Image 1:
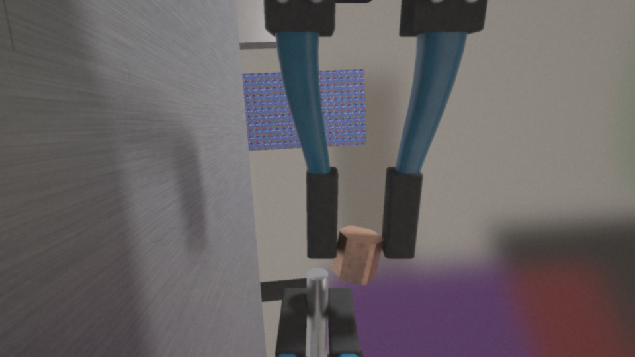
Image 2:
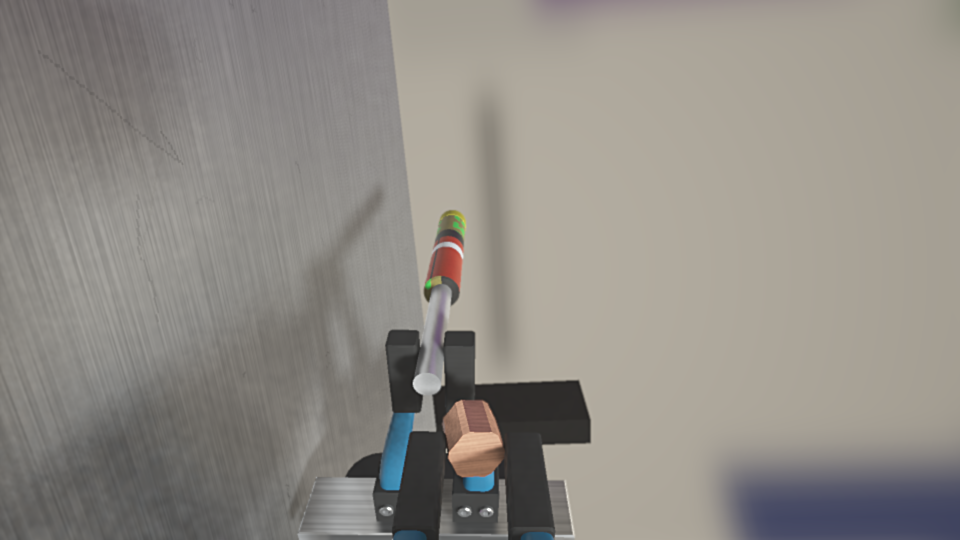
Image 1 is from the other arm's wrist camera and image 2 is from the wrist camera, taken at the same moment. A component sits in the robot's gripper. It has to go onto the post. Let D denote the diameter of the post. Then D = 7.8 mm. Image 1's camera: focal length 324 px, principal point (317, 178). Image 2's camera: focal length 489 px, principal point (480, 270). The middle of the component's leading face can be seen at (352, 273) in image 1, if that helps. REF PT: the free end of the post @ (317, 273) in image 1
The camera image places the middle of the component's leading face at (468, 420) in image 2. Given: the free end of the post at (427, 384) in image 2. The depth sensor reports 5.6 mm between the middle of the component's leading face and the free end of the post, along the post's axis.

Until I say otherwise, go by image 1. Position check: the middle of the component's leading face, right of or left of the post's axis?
right
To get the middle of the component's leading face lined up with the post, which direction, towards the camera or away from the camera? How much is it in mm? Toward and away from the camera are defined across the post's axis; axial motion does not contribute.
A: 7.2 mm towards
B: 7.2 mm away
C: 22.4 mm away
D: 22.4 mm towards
B
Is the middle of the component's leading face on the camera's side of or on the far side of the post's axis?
camera's side
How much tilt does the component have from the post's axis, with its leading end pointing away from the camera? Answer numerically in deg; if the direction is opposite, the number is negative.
-7
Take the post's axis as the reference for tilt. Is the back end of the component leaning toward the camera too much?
No
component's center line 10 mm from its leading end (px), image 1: (358, 246)
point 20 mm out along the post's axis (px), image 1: (317, 224)
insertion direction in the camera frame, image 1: [0.00, 0.95, 0.31]
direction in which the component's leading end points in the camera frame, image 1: [-0.18, 0.96, 0.21]
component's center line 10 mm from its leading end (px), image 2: (474, 444)
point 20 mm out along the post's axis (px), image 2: (418, 435)
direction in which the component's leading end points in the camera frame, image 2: [-0.18, -0.32, 0.93]
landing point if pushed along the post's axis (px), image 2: (469, 407)
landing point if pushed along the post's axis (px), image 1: (352, 287)
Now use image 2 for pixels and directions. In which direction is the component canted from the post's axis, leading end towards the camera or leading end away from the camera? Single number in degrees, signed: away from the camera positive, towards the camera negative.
7
